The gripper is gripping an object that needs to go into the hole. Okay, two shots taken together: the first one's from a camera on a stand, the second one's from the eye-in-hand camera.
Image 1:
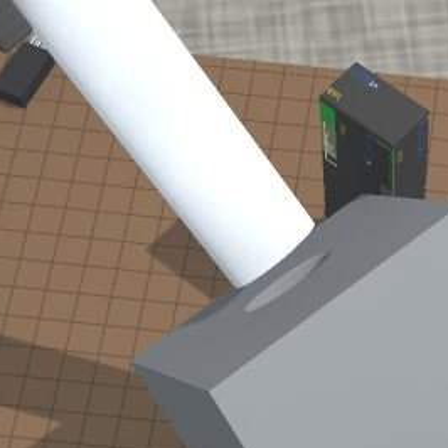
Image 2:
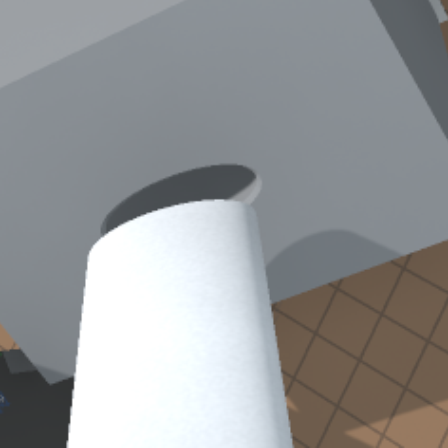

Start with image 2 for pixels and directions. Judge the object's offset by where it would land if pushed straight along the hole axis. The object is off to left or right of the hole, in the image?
Left

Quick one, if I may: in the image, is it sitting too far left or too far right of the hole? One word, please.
left

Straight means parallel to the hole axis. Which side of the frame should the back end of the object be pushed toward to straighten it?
Left

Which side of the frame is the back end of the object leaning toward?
Right

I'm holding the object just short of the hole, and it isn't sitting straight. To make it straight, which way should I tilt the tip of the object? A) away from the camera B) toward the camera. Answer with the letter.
B

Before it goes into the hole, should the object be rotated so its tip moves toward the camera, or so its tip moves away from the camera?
It should be rotated so its tip moves toward the camera.

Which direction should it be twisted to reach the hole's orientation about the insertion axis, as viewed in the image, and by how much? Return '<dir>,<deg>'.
counterclockwise,11

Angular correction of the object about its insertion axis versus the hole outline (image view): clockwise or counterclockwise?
counterclockwise

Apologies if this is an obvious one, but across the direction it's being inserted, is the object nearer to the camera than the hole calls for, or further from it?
nearer

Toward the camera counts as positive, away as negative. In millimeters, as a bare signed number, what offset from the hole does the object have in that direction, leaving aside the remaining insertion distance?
0.7

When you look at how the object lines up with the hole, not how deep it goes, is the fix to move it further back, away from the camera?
Yes
